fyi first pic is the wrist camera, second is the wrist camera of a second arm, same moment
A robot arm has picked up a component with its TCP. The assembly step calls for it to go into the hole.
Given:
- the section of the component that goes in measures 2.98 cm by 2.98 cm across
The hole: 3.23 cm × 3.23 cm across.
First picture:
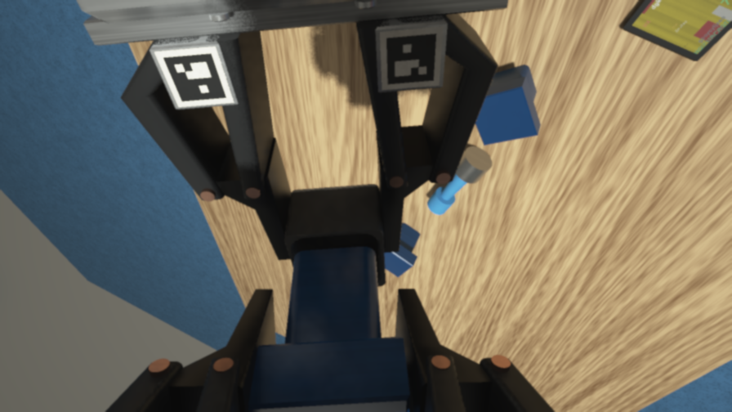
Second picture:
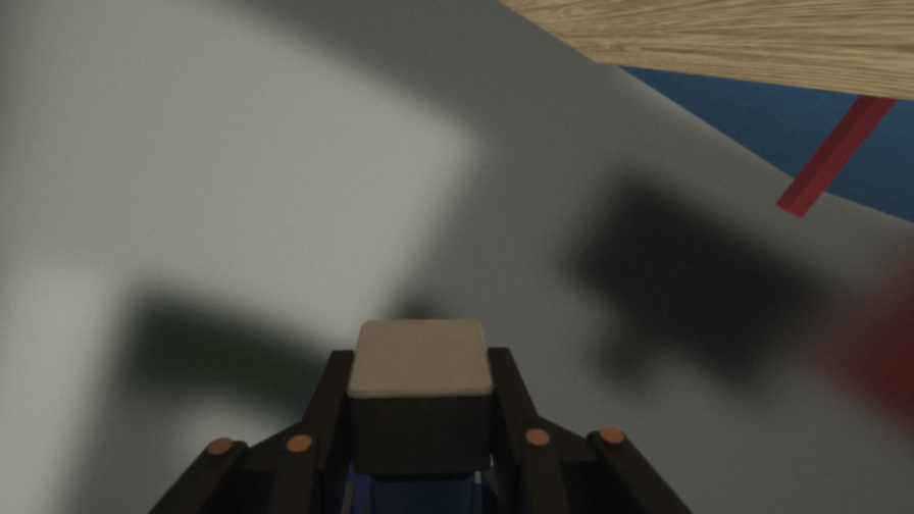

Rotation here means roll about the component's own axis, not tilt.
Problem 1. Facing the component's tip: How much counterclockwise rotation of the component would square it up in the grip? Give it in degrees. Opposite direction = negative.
6.5

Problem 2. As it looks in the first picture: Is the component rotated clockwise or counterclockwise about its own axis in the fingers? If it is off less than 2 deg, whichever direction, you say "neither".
counterclockwise

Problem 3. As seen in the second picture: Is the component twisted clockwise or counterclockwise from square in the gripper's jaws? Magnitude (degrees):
6.5 deg clockwise

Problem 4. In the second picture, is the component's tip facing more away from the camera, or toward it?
toward
